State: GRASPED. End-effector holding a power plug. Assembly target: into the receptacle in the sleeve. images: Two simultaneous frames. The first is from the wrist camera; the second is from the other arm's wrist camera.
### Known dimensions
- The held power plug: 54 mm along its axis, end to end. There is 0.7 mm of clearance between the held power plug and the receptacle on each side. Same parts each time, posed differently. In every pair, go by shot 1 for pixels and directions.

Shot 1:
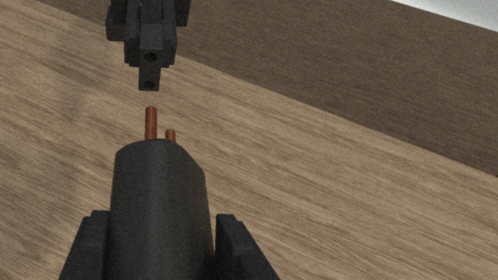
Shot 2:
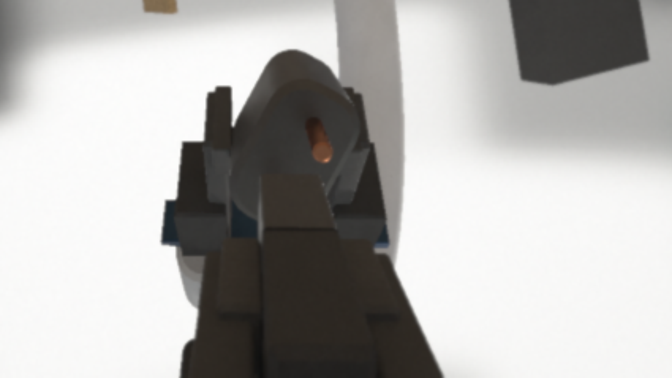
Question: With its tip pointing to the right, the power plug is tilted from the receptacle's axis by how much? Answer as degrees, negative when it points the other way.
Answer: 0
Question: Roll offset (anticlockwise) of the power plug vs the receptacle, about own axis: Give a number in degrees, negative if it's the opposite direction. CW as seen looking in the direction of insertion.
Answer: 28
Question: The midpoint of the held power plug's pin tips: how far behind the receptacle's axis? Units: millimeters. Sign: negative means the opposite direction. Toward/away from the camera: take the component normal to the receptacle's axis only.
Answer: 0.2
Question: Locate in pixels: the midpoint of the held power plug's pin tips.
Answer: (161, 120)

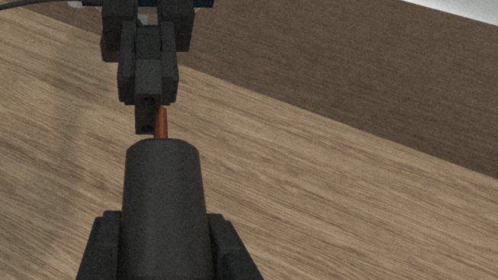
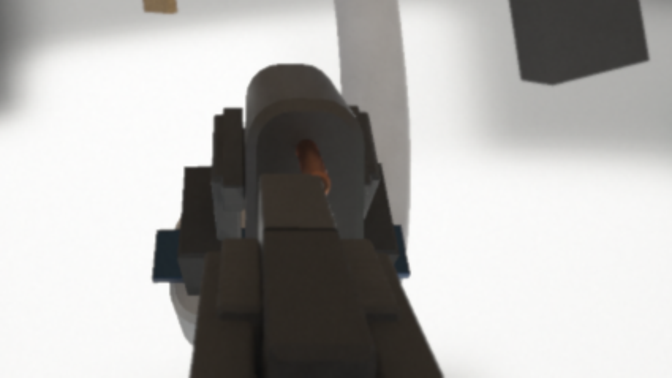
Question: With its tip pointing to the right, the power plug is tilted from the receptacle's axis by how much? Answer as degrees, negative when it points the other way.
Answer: 1
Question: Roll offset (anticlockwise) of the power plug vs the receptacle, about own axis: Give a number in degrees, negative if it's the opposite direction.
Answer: 0
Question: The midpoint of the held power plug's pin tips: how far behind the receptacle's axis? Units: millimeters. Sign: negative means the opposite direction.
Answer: 2.8
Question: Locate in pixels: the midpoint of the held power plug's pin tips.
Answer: (159, 122)

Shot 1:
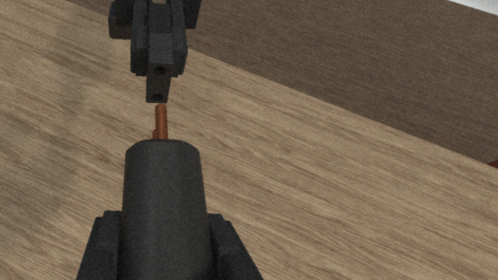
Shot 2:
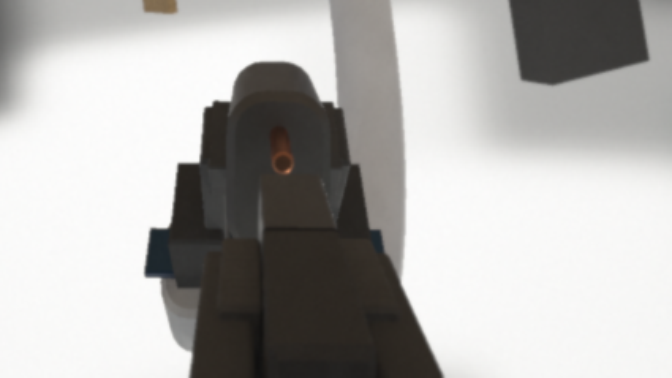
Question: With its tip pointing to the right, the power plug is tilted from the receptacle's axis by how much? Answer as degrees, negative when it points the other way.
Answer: -1
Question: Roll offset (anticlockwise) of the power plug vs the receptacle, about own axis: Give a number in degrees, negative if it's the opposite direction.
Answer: 0
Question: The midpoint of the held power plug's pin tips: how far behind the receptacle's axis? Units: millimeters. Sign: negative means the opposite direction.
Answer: 0.1
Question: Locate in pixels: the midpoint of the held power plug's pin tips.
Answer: (159, 119)
